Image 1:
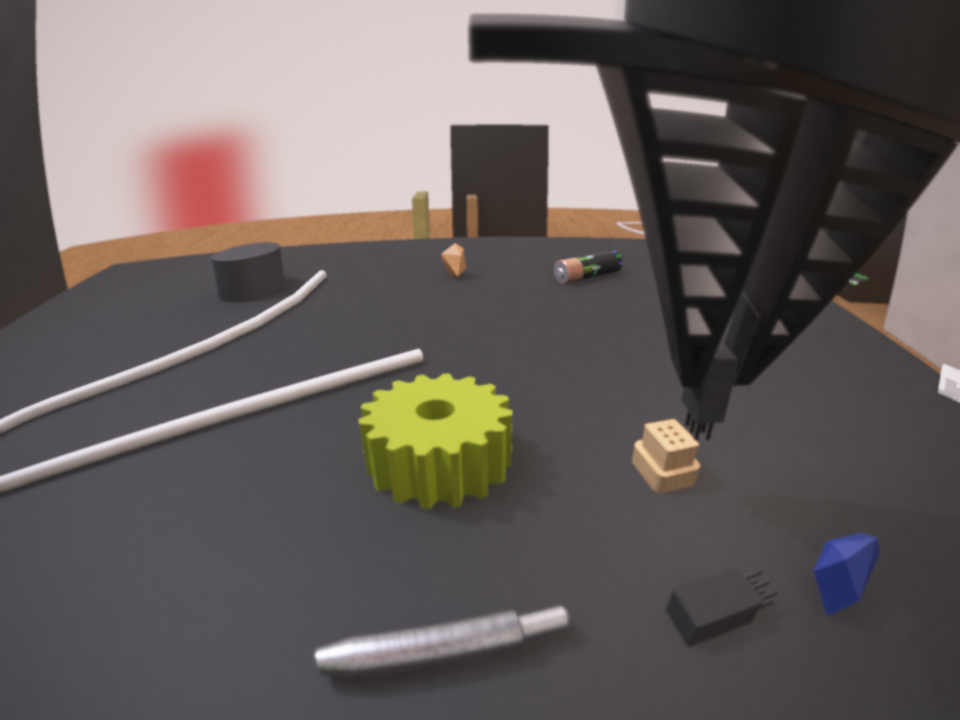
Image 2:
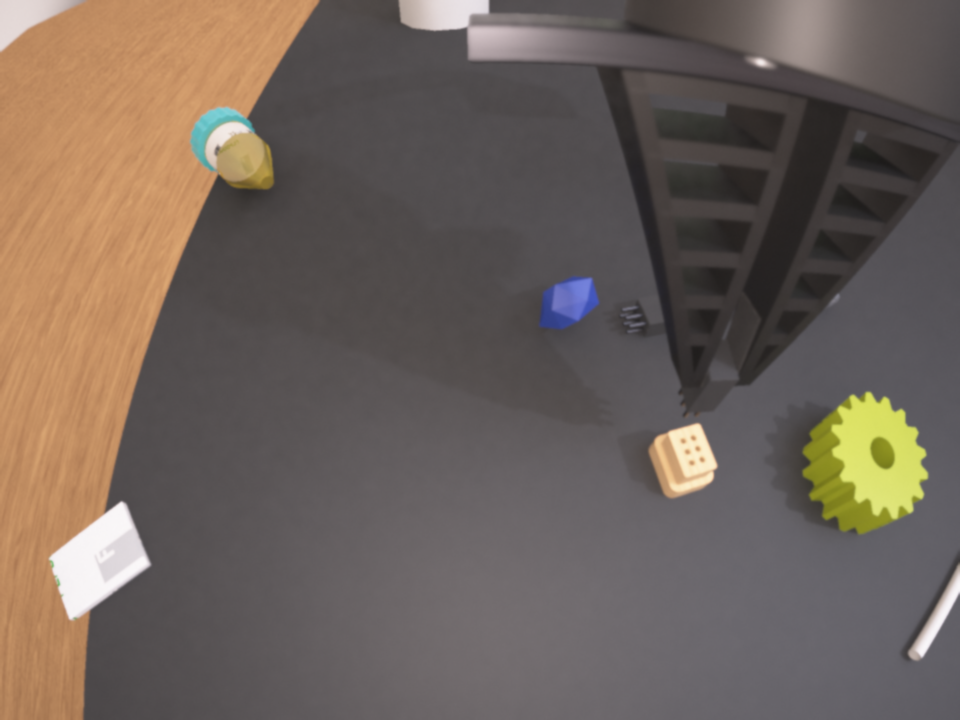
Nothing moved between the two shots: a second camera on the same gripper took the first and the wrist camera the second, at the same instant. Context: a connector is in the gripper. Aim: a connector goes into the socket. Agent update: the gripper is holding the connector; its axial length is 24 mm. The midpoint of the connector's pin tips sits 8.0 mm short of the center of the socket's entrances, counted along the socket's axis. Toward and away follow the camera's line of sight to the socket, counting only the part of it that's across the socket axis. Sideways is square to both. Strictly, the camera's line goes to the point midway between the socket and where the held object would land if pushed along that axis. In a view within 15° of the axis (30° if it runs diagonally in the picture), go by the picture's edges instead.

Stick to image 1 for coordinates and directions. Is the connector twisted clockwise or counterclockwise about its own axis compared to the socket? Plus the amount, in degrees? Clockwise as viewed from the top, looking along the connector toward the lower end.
12 degrees clockwise
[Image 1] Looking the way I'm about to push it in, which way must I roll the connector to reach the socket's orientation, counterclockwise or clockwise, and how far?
Counterclockwise, 12°.
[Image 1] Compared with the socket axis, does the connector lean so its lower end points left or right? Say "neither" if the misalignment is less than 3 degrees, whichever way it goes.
neither
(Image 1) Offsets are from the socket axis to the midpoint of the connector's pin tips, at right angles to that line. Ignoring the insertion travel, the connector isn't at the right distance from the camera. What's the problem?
It's too close to the camera.
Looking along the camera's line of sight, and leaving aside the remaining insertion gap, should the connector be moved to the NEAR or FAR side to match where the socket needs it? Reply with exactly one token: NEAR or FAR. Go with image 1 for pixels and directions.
FAR
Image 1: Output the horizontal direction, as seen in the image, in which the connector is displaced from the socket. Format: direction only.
right
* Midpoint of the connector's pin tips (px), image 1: (696,432)
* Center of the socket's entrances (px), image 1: (671,434)
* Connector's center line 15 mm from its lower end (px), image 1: (708,382)
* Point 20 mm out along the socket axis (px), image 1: (683,373)
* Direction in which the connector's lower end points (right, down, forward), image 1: [0.00, 0.90, 0.44]
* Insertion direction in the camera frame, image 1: [0.01, 0.90, 0.44]
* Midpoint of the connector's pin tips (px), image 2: (688,404)
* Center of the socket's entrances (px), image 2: (692,449)
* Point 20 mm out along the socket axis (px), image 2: (719,420)
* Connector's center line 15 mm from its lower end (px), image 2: (706,377)
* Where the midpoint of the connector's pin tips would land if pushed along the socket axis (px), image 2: (679,416)
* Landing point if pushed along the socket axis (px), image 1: (691,456)
